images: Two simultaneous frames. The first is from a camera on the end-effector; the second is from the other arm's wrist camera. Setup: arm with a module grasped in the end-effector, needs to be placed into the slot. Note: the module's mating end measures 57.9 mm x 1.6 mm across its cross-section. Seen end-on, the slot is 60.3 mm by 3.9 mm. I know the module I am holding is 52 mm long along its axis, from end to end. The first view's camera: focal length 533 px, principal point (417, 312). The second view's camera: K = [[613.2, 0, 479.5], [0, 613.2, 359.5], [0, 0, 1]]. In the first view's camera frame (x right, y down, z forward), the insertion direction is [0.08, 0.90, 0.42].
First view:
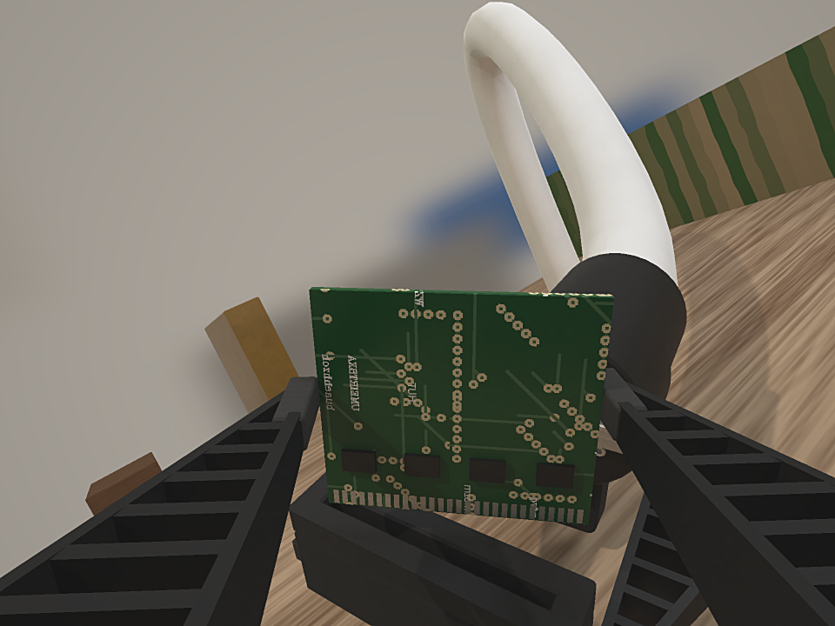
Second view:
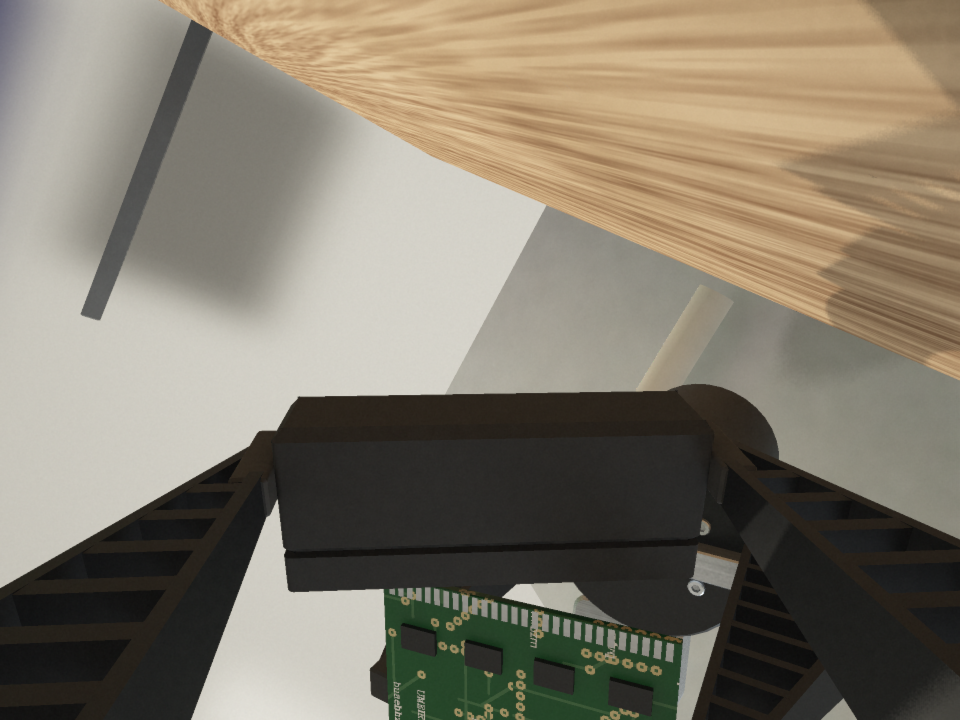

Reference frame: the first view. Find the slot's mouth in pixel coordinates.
(425, 541)

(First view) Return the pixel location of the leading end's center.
(454, 511)

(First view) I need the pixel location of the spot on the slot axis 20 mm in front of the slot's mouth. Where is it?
(418, 473)

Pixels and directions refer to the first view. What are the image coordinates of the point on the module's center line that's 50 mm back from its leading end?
(455, 300)

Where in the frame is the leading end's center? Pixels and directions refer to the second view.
(520, 603)

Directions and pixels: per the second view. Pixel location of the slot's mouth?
(491, 555)

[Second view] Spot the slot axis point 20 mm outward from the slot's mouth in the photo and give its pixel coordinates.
(490, 639)

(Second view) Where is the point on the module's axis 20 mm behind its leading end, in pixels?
(519, 694)

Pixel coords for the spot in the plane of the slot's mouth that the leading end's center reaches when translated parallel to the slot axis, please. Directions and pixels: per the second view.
(522, 571)

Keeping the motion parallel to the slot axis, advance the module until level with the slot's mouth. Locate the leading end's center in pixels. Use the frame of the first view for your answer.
(456, 535)

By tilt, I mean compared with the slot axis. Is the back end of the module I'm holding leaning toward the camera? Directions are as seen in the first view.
No.

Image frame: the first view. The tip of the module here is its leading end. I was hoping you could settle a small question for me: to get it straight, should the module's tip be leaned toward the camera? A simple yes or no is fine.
No

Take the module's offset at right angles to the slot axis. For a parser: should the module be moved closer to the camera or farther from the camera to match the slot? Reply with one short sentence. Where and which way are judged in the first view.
It should be moved closer to the camera.

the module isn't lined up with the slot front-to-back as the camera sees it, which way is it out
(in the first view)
back, away from the camera

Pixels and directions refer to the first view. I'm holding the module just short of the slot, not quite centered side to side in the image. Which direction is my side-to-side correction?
Leftward.

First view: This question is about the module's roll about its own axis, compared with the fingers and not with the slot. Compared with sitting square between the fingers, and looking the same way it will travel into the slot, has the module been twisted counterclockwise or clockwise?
clockwise

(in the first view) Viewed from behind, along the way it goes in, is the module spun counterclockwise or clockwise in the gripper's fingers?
clockwise

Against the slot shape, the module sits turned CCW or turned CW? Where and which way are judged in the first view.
CCW

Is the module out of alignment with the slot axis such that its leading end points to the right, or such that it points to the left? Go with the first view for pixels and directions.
left

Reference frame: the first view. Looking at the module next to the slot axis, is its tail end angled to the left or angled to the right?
right

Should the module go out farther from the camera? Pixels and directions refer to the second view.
Yes
